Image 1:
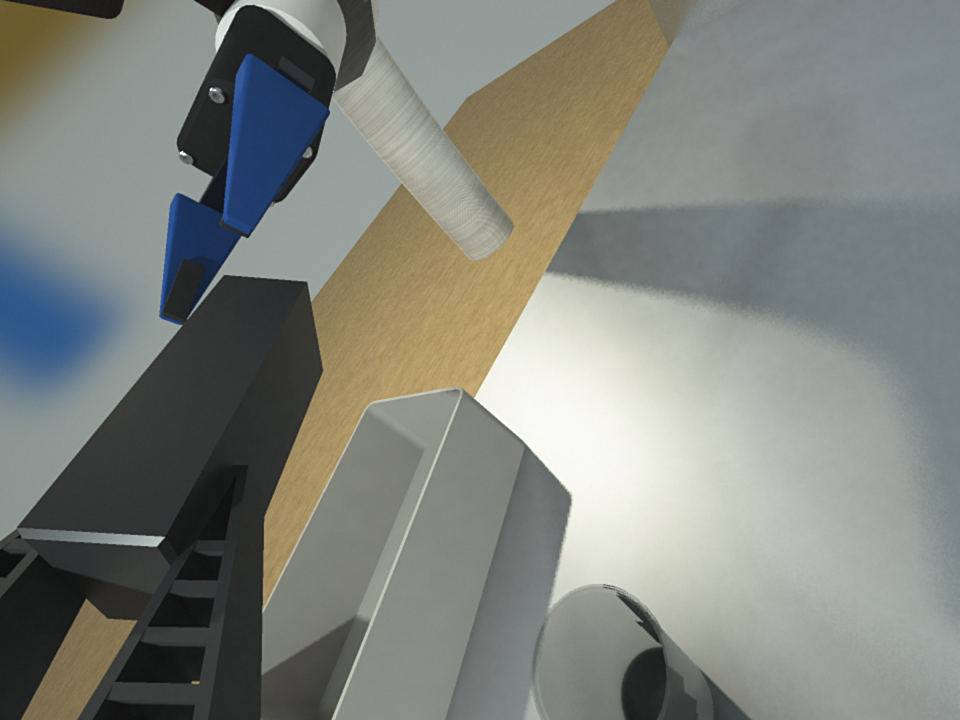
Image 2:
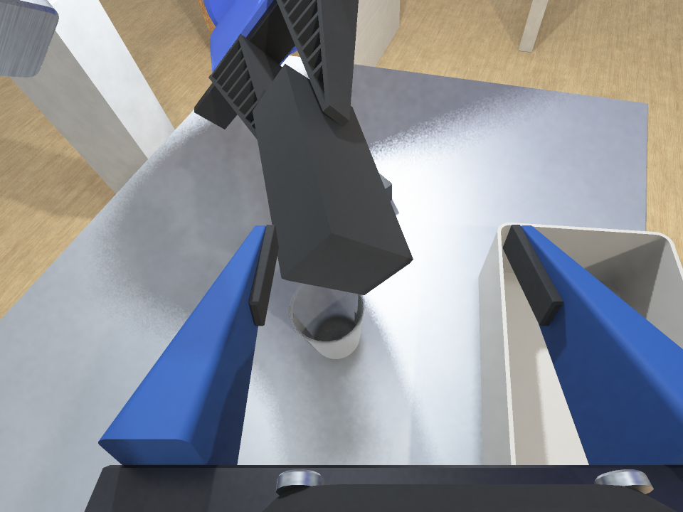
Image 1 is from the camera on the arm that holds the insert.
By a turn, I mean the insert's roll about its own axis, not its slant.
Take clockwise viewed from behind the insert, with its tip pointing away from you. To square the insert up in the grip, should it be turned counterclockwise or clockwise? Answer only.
Counterclockwise
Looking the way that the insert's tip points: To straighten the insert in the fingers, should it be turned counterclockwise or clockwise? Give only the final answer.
Counterclockwise
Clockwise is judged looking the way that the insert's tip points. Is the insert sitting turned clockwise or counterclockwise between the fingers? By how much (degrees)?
6° clockwise
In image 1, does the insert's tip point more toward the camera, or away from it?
Away
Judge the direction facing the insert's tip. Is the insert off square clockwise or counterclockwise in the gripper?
Counterclockwise
